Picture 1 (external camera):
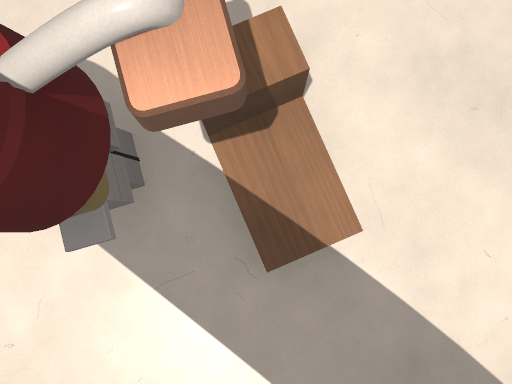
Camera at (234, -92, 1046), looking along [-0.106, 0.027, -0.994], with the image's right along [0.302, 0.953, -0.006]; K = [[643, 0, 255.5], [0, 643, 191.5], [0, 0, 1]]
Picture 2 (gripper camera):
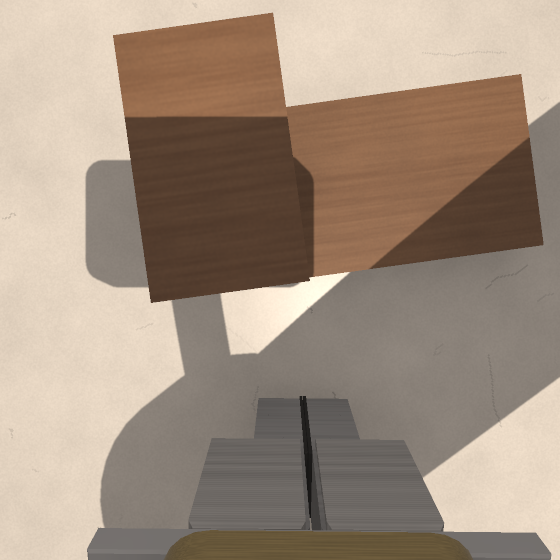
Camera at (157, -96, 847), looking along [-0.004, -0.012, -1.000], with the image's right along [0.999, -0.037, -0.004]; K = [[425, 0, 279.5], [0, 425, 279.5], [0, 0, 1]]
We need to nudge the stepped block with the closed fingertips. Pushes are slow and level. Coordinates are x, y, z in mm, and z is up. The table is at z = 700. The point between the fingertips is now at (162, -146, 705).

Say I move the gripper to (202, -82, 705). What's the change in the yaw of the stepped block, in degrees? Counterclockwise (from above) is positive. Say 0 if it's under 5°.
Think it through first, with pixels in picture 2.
The push goes from (302, 422) to (415, 227).
In picture 2, it goes mostly up.
The center of mass is at (295, 186). Projected to the push's height, it's at (293, 197).
The push's line passes right of the center of mass.
Pushing up, right of the center of mass, turns it counterclockwise.
Answer: 25
